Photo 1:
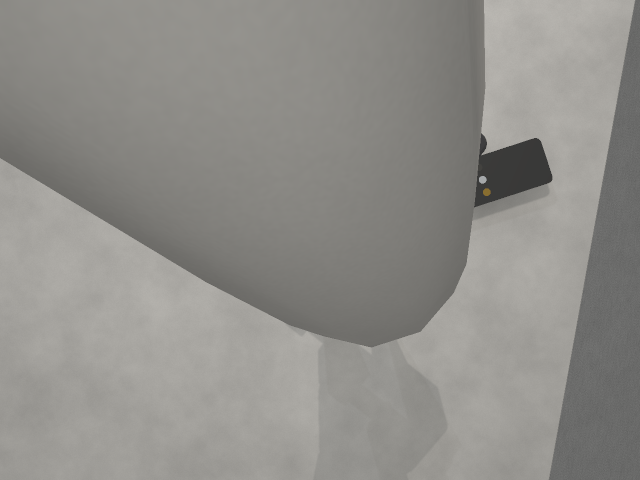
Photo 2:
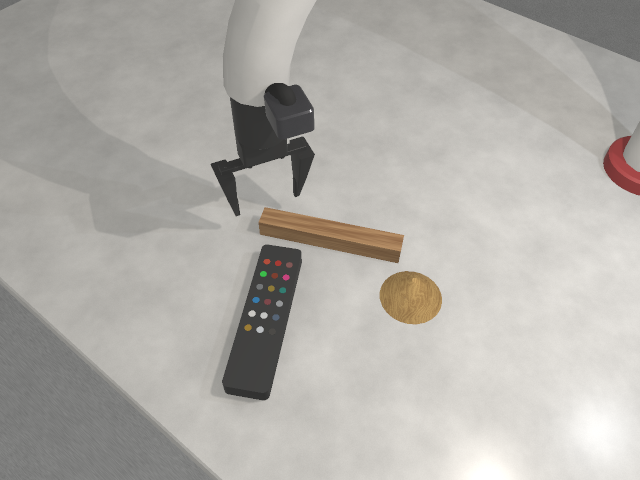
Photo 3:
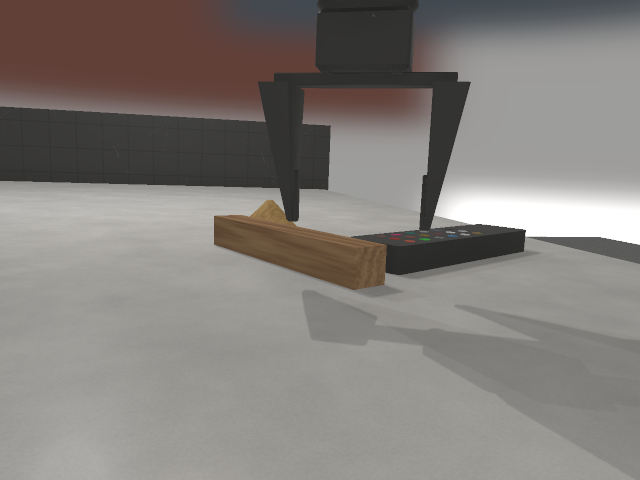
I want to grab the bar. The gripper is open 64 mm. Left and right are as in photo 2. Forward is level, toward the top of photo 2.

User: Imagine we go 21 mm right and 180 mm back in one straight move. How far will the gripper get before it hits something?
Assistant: All the way
